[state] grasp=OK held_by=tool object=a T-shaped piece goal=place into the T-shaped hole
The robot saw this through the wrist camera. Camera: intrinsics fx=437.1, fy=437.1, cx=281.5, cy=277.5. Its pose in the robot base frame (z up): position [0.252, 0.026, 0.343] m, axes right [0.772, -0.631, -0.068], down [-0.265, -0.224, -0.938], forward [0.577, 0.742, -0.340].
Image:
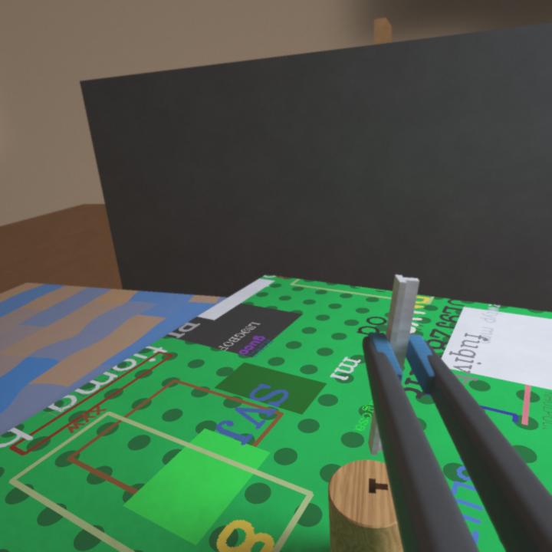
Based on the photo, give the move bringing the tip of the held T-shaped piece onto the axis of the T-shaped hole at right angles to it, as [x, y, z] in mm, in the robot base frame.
[0.1, 0.0, 0.0]

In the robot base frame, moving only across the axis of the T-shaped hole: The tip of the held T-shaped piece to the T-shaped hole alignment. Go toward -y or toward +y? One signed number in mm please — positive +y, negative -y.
0.0

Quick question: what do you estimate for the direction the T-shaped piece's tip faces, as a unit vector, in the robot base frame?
[-0.10, 0.08, -0.99]

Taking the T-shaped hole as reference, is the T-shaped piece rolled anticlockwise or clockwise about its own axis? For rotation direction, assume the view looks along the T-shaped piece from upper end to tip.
anticlockwise

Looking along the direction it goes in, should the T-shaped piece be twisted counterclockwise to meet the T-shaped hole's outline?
No.

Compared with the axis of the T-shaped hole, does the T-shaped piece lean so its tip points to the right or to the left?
left
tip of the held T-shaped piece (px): (378, 449)
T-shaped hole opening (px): (378, 486)
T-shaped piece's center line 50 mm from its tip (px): (397, 340)
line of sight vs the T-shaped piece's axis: 51 degrees
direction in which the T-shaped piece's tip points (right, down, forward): [-0.06, 0.94, 0.34]
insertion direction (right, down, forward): [0.07, 0.94, 0.34]
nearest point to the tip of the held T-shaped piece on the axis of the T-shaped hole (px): (378, 449)
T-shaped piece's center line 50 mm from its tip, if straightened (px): (379, 339)
